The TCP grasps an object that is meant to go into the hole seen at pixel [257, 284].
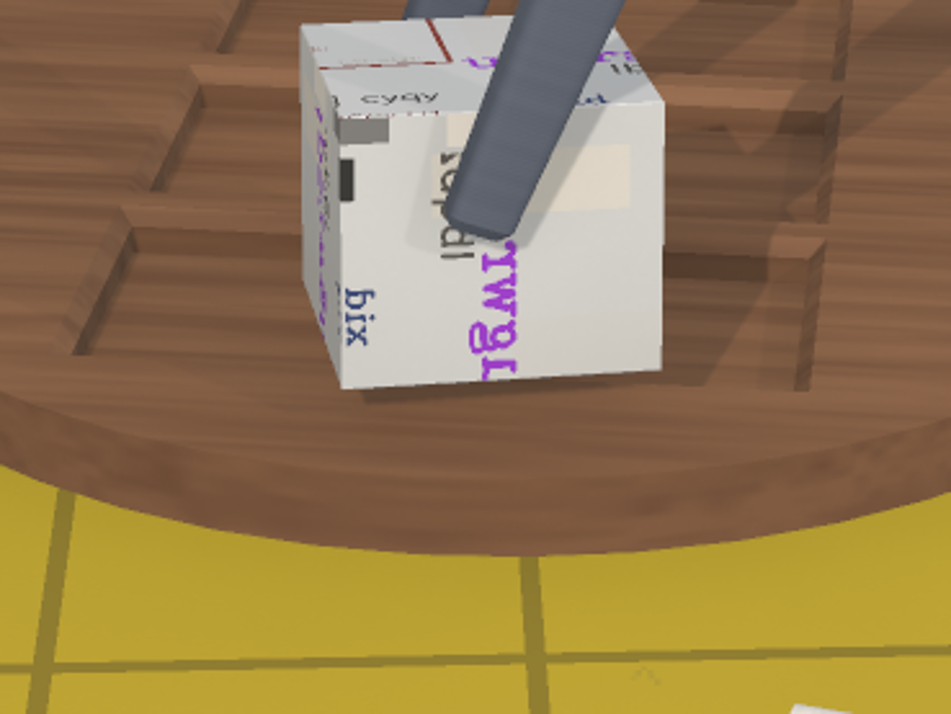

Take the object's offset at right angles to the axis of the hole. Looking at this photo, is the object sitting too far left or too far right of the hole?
It's sitting too far right.
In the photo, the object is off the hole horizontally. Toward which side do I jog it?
The left side
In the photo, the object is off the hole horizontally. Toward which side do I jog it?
The left side
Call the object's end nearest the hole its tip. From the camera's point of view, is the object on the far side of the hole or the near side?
The near side
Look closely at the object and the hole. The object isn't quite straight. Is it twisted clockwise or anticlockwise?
anticlockwise
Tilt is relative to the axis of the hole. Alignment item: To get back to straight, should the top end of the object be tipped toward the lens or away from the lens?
The top end should be tipped 5° toward the lens.
